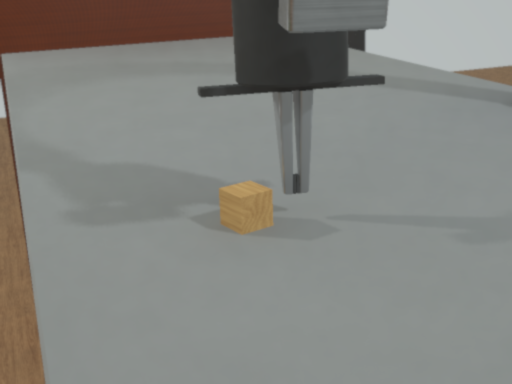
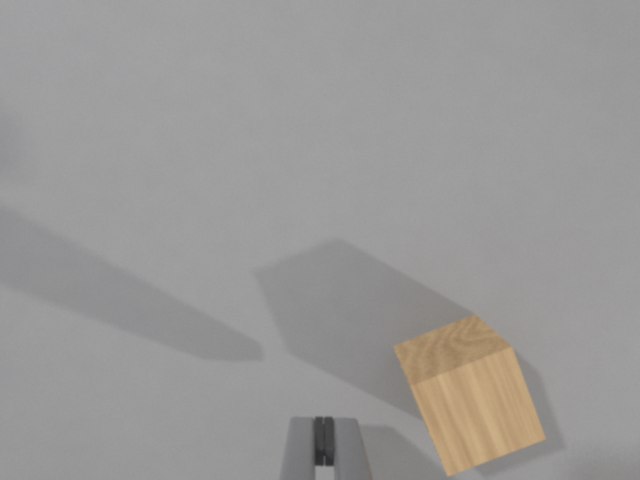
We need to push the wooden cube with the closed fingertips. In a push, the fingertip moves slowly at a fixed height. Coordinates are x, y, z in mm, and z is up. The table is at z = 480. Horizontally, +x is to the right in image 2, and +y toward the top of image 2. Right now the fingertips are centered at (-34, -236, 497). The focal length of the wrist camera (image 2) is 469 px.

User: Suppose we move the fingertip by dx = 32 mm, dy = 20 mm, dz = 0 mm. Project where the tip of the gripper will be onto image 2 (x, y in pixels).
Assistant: (441, 357)

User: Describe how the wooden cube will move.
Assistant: It slides, and turns clockwise by about 45° (seen from above).
